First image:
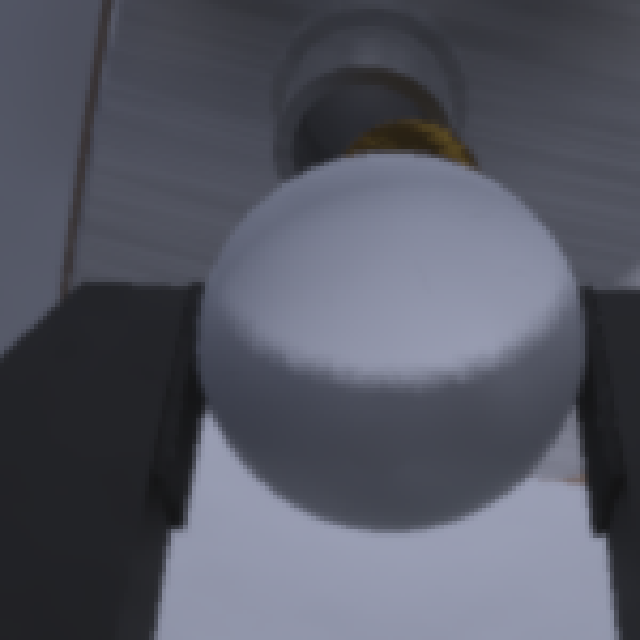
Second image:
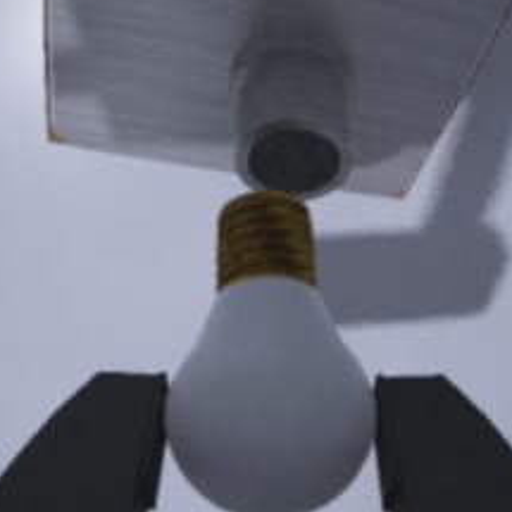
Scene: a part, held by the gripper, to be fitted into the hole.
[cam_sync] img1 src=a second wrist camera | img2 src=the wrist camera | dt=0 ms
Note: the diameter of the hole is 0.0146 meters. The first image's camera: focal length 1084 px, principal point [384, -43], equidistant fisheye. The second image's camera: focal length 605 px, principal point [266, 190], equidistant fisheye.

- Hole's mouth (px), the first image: [364, 152]
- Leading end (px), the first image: [408, 188]
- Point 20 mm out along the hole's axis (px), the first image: [356, 241]
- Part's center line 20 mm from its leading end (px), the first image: [398, 281]
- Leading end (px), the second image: [264, 217]
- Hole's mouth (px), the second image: [294, 163]
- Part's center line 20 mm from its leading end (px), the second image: [268, 344]
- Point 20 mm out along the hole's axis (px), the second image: [295, 271]
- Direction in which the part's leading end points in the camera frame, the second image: [-0.03, -0.79, 0.61]
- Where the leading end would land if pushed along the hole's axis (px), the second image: [265, 166]
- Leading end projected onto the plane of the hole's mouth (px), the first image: [408, 147]

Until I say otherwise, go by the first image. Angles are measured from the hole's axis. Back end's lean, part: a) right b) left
b

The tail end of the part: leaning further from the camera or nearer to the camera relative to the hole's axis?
Nearer

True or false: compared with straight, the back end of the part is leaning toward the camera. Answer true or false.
true

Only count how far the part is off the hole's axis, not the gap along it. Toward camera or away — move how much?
0.8 mm away from the camera.

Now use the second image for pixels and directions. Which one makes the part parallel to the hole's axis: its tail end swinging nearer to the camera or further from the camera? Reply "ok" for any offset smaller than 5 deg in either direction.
ok

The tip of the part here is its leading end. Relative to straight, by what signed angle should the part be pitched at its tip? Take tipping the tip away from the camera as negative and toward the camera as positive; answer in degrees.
-3°

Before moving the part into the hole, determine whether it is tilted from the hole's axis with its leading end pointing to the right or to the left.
Left
